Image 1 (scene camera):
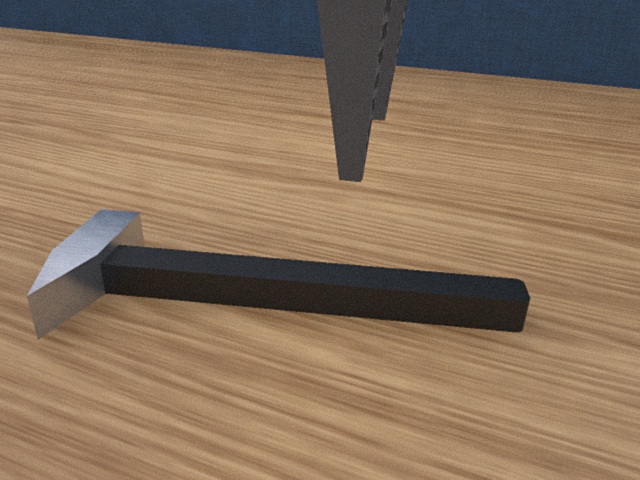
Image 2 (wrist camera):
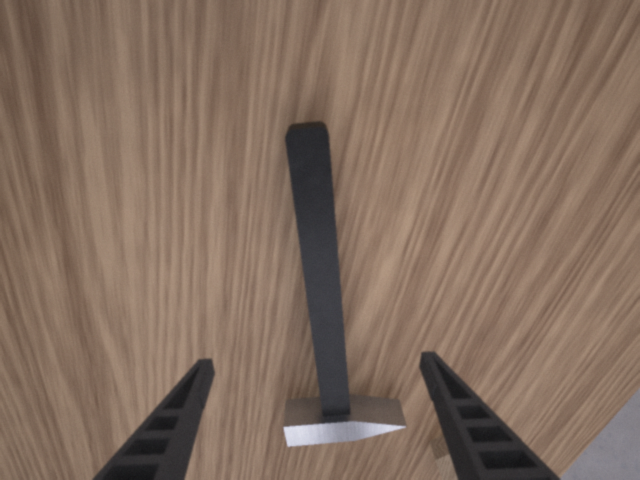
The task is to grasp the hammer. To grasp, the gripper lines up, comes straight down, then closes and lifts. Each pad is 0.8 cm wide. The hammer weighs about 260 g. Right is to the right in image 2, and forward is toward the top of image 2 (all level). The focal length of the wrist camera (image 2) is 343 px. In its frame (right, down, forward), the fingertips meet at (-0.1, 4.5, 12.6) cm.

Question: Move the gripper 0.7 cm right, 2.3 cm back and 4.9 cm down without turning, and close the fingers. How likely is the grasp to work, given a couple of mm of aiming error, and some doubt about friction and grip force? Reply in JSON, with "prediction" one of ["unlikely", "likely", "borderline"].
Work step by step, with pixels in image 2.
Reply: Open fingertips: (255, 324) and (399, 319)
Their height above the table: 2.6 cm
Way in: clear.
Between the pads: nothing. They close 1.0 cm short of it.
Answer: {"prediction": "unlikely"}

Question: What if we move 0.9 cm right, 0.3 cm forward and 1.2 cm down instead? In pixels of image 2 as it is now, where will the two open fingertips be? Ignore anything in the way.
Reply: (242, 336) and (435, 329)

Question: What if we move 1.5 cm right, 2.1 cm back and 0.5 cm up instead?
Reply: (256, 414) and (454, 407)
